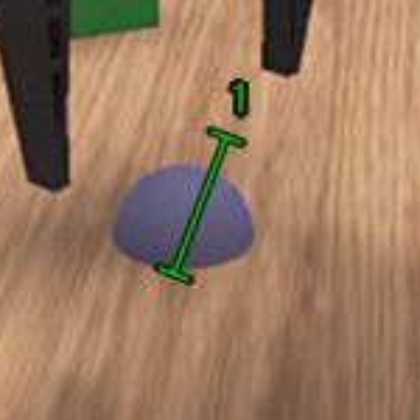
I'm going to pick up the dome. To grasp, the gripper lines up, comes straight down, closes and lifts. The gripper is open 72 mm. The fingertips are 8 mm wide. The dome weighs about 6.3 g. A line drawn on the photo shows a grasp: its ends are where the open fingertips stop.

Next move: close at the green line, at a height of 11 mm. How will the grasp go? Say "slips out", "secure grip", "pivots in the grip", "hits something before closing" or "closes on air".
slips out
